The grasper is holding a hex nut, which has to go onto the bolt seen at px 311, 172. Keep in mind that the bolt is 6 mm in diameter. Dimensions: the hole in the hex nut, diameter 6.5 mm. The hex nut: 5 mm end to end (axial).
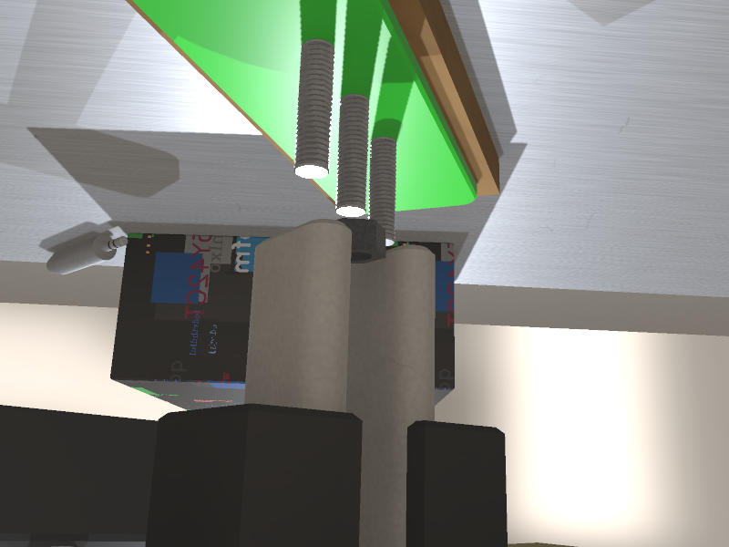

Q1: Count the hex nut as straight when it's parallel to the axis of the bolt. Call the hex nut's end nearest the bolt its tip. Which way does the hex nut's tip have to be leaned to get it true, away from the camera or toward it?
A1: Away

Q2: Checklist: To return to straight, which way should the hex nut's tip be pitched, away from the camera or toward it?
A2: The tip should be pitched 4° away from the camera.

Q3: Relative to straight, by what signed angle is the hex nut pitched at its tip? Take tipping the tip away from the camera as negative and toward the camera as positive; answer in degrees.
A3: +4°

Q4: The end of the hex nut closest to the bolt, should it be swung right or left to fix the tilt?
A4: It should be swung right.

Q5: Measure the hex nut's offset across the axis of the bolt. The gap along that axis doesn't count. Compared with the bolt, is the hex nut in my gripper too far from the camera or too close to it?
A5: It's too far from the camera.

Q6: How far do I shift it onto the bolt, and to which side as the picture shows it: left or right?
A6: 7.1 mm to the left

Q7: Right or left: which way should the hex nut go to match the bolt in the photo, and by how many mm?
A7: Left, 7.1 mm
